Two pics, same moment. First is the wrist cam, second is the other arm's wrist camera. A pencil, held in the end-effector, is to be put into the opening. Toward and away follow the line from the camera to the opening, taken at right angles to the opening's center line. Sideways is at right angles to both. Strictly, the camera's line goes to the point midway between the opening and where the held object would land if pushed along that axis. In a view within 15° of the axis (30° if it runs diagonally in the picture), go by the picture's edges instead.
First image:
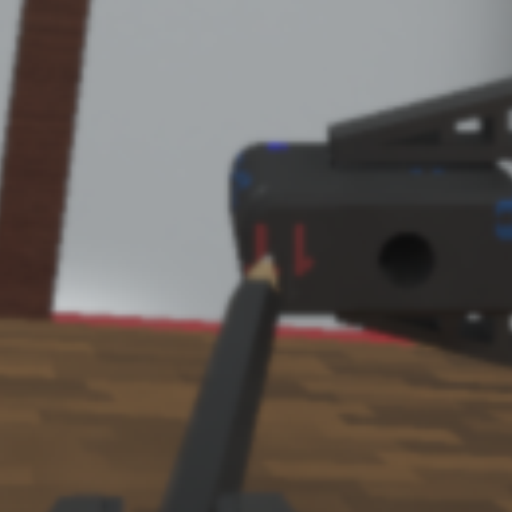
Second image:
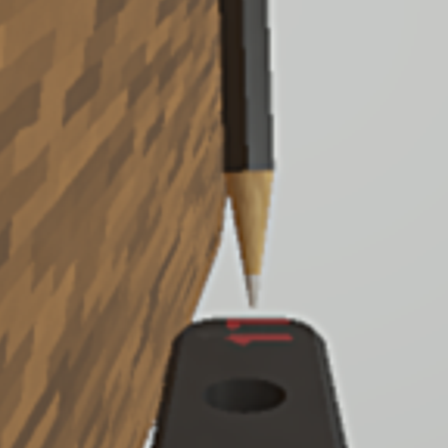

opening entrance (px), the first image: (406, 260)
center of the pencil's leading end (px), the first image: (267, 258)
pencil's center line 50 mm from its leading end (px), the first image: (221, 426)
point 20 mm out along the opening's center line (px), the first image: (436, 309)
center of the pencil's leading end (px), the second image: (253, 308)
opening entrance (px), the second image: (244, 394)
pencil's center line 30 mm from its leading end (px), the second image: (245, 53)
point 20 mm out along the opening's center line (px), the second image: (244, 189)
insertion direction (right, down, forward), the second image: [0.00, 1.00, 0.02]
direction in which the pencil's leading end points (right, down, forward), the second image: [0.03, 0.99, -0.15]
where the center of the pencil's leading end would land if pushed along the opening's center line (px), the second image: (253, 323)
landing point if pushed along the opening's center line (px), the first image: (266, 255)

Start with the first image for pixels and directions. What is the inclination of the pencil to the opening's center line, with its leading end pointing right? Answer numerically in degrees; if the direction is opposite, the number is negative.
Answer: 10

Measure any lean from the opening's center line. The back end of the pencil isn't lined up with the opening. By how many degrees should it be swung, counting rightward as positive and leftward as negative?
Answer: +10°

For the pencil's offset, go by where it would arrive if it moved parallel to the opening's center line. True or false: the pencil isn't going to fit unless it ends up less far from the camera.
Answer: False

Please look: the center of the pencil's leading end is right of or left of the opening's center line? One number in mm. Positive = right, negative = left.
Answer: -18.0

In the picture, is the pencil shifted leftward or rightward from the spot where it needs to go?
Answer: It's shifted leftward.
